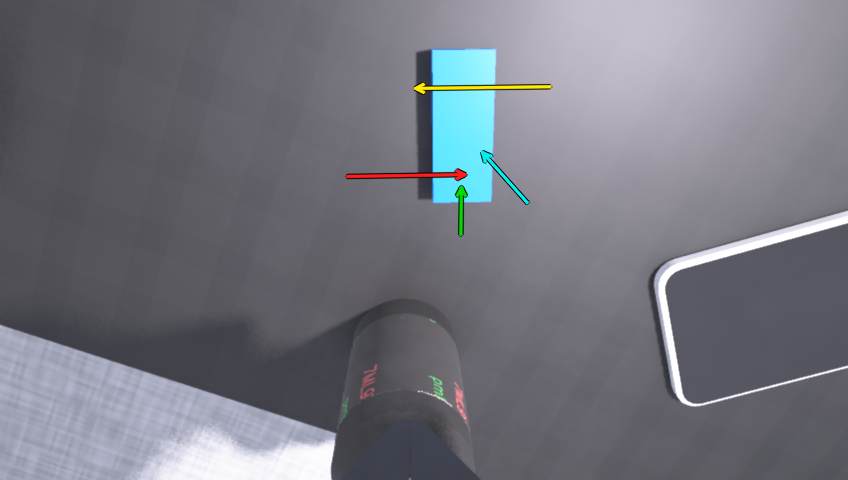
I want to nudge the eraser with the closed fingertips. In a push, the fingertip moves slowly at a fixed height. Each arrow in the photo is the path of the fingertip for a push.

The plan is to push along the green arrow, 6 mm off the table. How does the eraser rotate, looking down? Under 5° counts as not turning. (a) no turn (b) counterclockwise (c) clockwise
a

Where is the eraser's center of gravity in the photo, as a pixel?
[461, 126]
